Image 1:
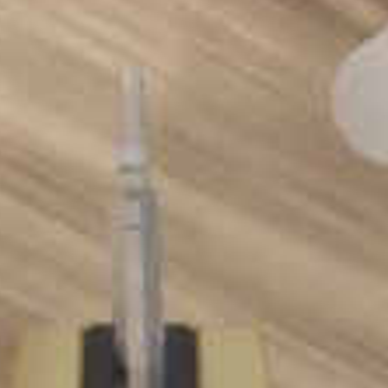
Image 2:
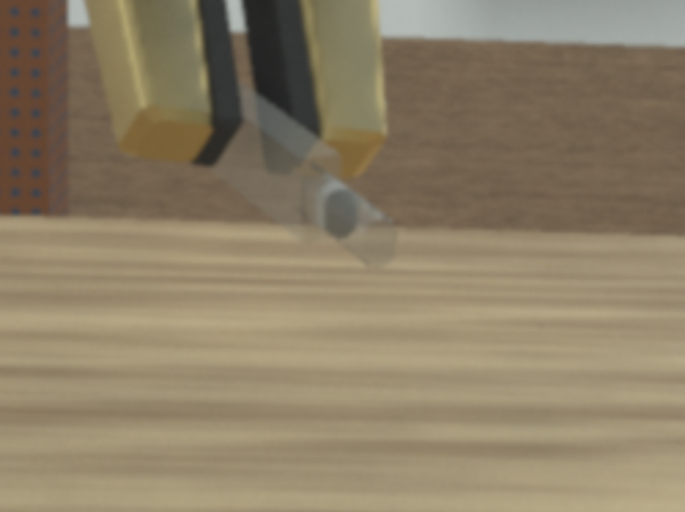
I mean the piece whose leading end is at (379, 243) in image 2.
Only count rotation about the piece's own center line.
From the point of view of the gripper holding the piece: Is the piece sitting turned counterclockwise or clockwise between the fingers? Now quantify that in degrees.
13 degrees clockwise
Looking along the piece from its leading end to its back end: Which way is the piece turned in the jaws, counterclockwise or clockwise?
Counterclockwise
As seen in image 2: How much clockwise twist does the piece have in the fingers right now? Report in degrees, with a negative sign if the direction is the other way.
-13
